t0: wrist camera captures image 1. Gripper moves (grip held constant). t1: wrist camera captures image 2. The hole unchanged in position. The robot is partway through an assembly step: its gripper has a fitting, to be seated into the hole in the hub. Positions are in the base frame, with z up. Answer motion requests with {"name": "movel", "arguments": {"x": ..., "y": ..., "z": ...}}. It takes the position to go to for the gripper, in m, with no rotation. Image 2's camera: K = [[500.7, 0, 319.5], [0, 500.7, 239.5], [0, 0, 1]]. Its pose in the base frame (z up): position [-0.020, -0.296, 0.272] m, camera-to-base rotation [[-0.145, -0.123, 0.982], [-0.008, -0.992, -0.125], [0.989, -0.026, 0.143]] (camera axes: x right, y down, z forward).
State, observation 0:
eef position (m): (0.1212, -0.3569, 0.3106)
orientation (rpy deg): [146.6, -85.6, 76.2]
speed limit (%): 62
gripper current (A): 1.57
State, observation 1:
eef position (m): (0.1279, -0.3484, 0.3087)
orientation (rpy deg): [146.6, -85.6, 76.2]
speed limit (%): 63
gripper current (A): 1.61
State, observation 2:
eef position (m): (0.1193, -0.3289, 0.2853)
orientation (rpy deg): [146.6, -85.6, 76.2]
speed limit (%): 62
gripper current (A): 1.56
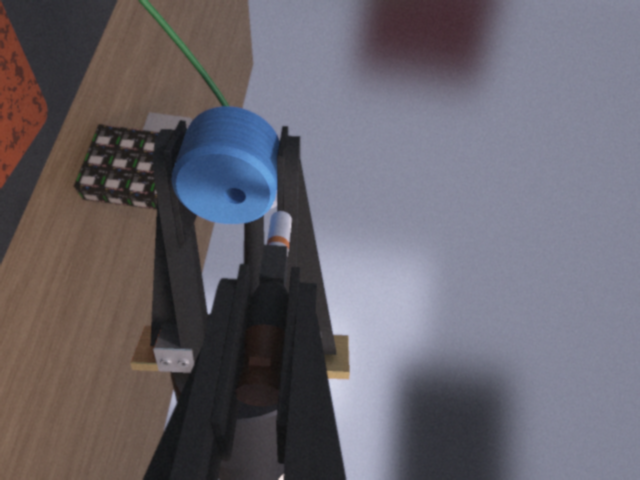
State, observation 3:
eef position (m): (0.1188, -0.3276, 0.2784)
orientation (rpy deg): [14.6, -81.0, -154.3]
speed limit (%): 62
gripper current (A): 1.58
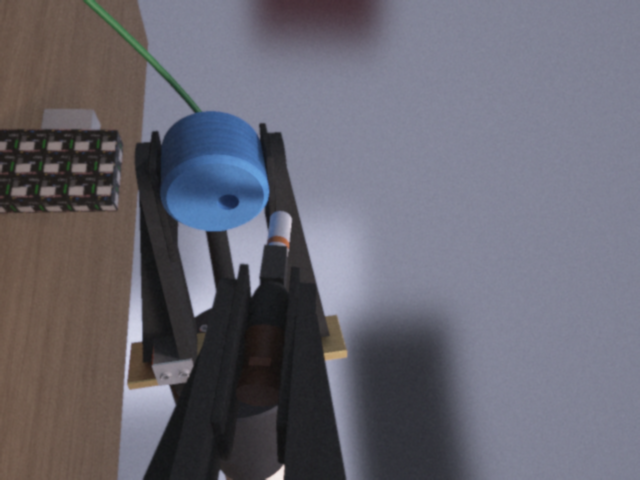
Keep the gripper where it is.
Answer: {"name": "movel", "arguments": {"x": 0.1188, "y": -0.3276, "z": 0.2784}}
